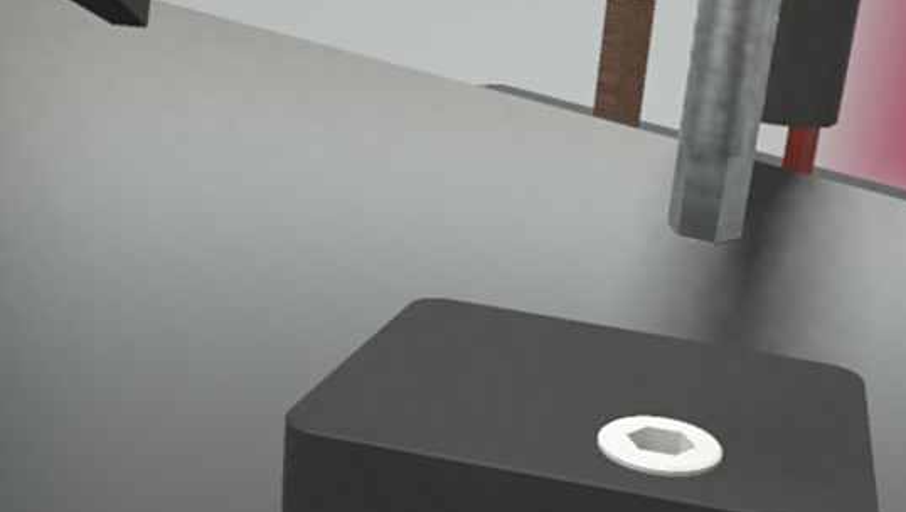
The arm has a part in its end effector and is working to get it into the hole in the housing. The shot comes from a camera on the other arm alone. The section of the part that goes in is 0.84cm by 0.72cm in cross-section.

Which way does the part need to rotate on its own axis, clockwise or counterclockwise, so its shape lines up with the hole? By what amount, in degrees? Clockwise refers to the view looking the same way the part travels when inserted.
7° counterclockwise
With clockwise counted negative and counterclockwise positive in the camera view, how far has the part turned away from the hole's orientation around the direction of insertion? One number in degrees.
-7°
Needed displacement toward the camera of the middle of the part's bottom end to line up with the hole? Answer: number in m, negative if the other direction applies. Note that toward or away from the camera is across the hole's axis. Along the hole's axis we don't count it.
-0.0042
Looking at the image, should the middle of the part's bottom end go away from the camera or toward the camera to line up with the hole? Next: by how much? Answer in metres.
0.0042 m away
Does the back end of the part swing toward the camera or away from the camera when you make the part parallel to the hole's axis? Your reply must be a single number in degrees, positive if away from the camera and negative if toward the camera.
5
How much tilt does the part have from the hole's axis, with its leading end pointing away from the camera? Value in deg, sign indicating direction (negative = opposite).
5
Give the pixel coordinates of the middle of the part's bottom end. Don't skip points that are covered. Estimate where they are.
(703, 234)
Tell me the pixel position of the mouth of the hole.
(660, 440)
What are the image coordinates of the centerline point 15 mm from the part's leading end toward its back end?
(723, 100)
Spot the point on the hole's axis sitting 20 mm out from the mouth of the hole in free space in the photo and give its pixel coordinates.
(684, 282)
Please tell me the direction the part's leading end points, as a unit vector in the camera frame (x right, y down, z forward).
[-0.12, 0.91, 0.40]
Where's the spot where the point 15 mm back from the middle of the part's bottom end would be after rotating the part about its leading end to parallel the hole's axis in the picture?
(724, 98)
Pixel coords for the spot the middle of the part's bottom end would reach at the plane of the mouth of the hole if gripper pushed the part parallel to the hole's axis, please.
(668, 456)
